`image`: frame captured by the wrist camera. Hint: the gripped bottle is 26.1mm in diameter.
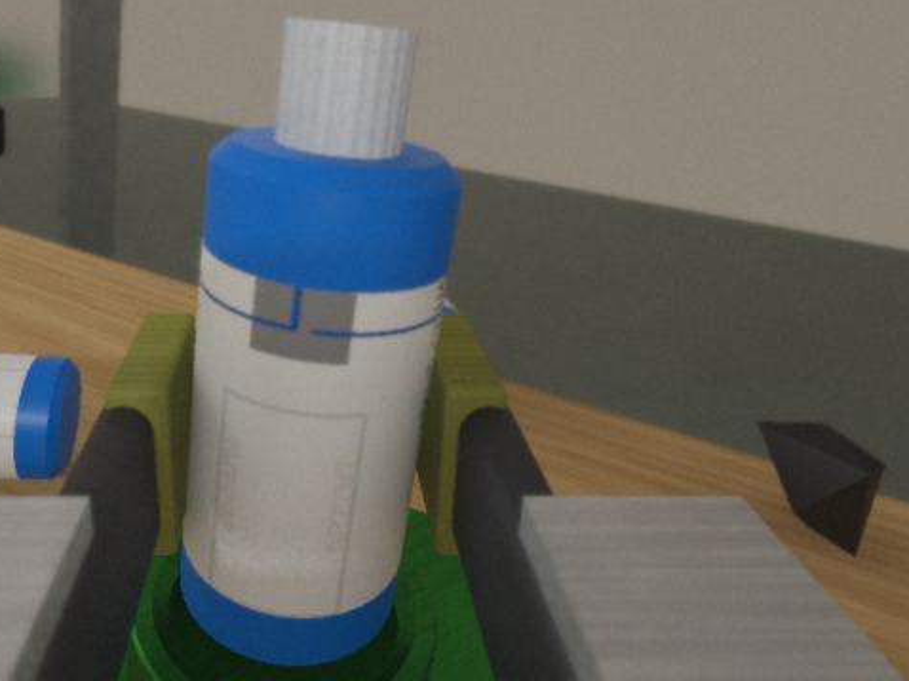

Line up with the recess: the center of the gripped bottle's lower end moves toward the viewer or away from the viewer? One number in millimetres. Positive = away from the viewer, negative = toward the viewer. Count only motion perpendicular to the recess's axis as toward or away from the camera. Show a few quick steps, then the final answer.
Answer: Leading end at (286, 586), recess at (285, 593)
Gap along the axis ≈ 2.4 mm
Pushed straight in, it lands at (284, 602)
Its miss has a component of 9.3 px toward the viewer
Scale that way ≈ 6.19 px/mm
Offset = 9.3 / 6.19 = 1.5 mm
Answer: 1.5

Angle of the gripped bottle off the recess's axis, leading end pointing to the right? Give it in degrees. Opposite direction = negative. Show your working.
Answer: Leading end at (286, 586)
50 mm back along its center line: (332, 193)
If it were straight, that would be at (332, 193)
The difference has a component of 0.2 px to the left
At about 9.58 px/mm, that's 0.2 / 9.58 = 0.0 mm
Its top leans asin(0.0 / 50) = 0° that way
Answer: 0

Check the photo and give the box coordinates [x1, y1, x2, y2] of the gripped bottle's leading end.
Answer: [196, 525, 374, 663]

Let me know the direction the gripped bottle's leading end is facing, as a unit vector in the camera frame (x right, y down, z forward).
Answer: [-0.10, 0.96, 0.27]
